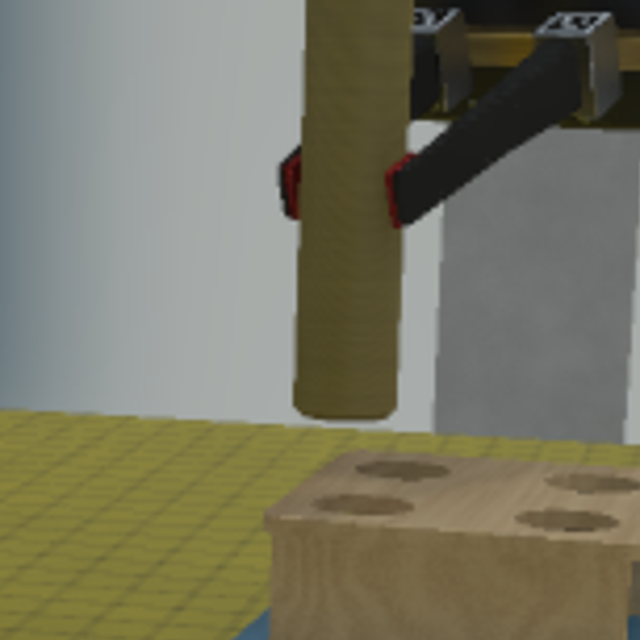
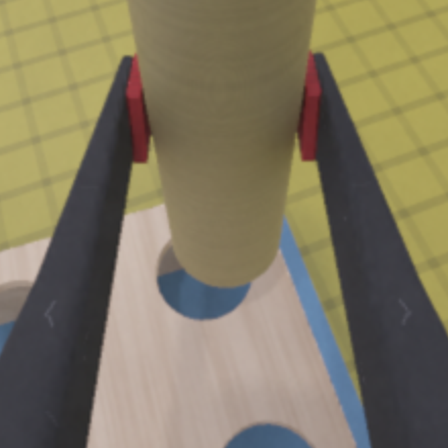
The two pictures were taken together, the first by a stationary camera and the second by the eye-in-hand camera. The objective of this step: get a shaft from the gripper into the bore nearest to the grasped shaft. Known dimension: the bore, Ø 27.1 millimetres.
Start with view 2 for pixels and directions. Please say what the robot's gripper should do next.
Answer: Shift the shaft 0.0062 m left. Then slide it straight in.
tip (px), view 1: (344, 415)
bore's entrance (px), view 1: (362, 505)
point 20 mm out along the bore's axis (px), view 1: (365, 429)
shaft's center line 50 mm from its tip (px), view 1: (351, 221)
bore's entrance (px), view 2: (204, 270)
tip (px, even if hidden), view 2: (225, 236)
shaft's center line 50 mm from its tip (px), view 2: (223, 130)
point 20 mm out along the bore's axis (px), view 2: (201, 242)
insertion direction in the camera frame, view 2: [0.03, 0.58, 0.81]
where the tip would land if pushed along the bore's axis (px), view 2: (226, 270)
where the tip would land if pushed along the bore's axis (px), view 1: (341, 502)
